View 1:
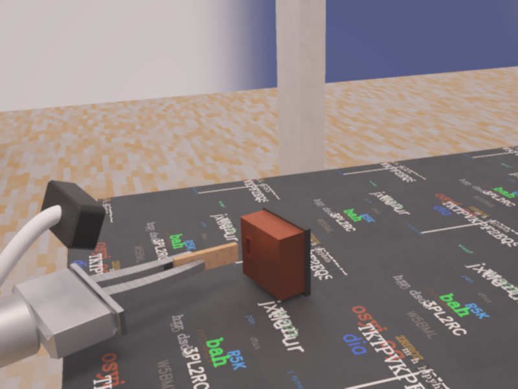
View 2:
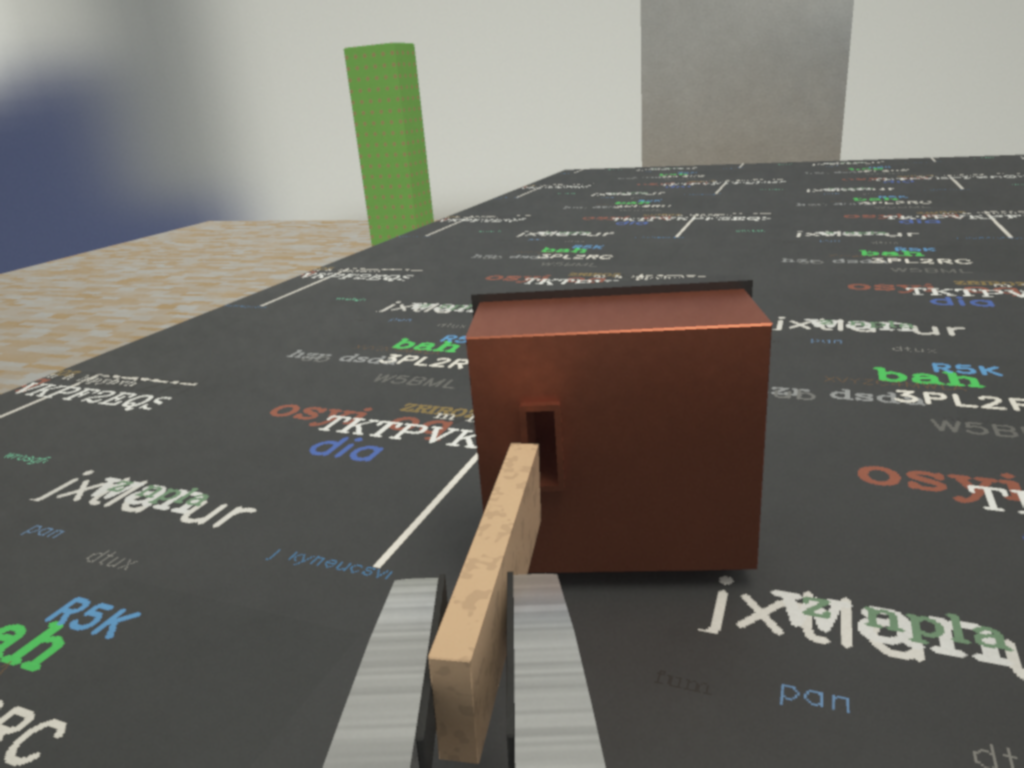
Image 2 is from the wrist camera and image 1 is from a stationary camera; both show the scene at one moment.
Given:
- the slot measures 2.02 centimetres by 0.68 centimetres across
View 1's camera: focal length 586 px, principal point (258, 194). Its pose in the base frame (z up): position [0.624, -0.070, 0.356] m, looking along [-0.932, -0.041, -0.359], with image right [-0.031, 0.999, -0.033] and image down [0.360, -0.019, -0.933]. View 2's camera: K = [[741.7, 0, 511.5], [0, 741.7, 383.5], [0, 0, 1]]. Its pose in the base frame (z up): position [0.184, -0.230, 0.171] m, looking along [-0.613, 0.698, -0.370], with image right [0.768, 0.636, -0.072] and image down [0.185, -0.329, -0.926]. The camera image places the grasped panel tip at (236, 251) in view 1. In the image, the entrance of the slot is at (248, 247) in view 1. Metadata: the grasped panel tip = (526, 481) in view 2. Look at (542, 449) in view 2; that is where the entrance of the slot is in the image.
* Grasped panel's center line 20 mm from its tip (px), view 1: (218, 256)
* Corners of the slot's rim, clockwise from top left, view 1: (245, 237), (249, 239), (250, 257), (246, 255)
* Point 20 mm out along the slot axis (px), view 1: (231, 253)
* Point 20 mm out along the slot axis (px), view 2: (539, 491)
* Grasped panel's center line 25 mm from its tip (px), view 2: (506, 544)
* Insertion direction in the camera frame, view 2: [0.07, -0.38, 0.92]
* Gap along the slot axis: 1.15 cm
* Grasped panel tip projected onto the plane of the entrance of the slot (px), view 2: (529, 458)
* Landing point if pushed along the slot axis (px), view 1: (246, 248)
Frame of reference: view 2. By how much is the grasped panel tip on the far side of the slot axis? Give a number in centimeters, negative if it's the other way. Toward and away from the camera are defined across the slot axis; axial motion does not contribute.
0.27
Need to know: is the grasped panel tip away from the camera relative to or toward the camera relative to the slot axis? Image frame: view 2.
Away
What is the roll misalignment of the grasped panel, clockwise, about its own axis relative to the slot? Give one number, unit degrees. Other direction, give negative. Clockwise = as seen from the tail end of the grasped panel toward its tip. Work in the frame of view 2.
2
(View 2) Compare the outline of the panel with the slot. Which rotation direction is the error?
Clockwise
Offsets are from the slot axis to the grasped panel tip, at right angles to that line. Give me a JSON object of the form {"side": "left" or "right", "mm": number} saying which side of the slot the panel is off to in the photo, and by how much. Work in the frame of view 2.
{"side": "left", "mm": 3.0}
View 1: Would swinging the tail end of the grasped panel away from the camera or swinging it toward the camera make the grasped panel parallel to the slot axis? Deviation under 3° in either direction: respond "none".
Toward
